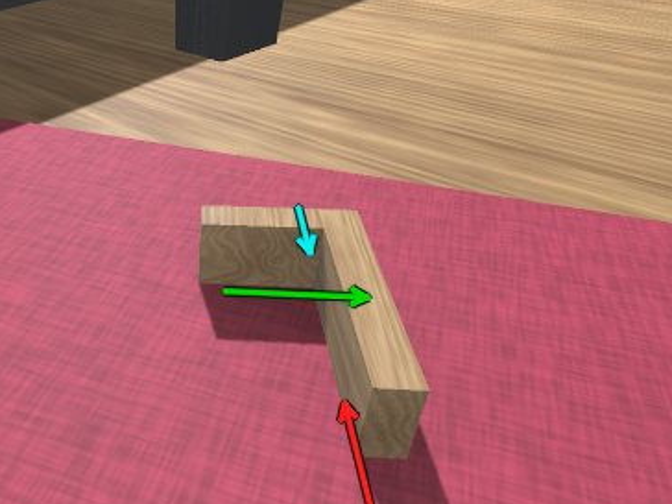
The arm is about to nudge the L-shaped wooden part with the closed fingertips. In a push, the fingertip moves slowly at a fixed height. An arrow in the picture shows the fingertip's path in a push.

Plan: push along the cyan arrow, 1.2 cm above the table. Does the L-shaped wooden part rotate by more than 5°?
No.
